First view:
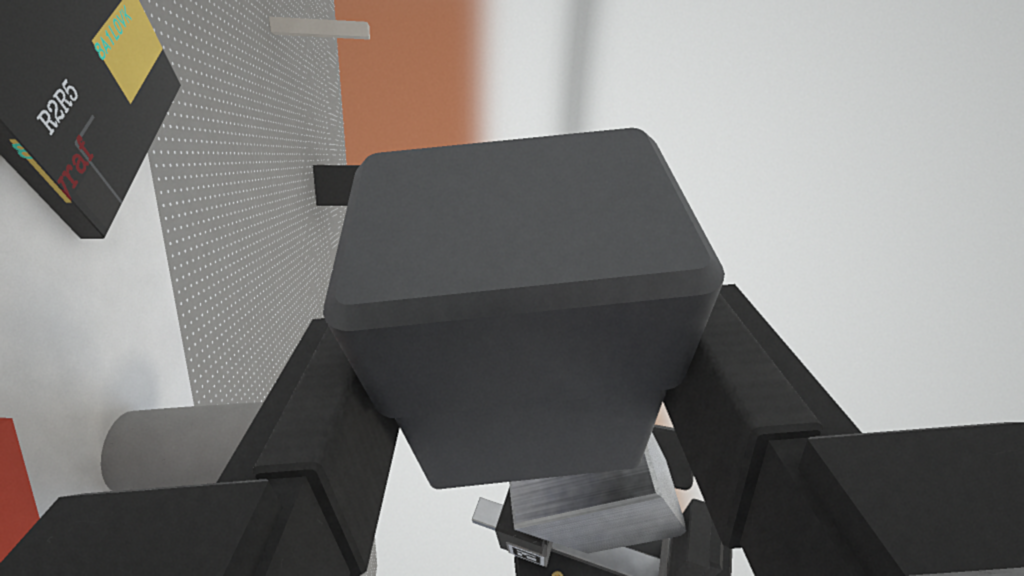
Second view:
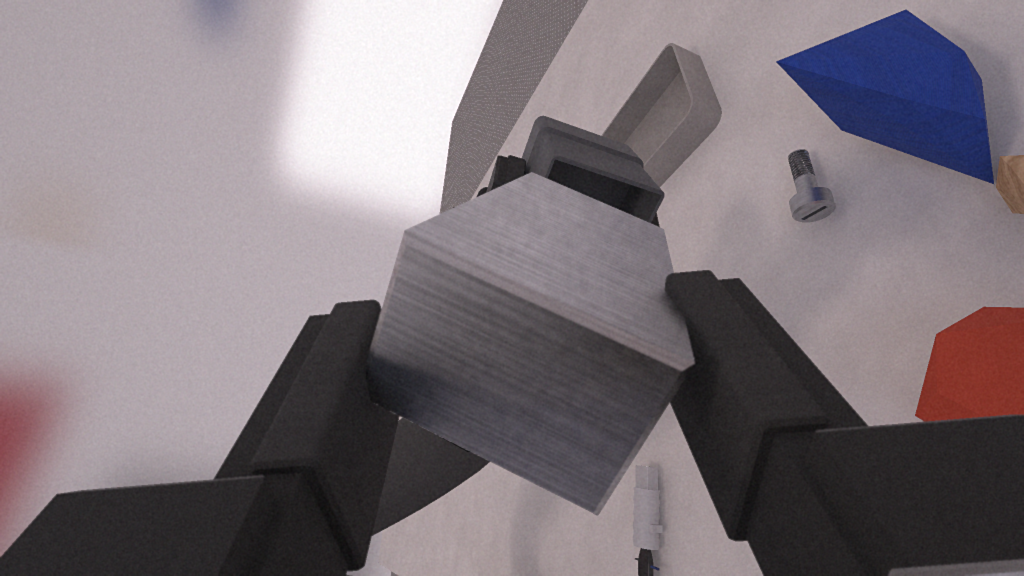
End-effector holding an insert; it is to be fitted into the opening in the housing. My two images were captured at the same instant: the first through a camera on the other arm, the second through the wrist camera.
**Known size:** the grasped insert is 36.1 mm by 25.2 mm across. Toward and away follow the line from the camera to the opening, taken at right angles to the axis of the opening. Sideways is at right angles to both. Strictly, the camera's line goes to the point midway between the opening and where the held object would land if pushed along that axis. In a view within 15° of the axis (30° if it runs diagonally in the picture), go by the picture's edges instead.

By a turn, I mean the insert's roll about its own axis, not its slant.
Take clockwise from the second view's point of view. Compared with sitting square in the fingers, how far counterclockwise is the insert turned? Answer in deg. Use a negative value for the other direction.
-26
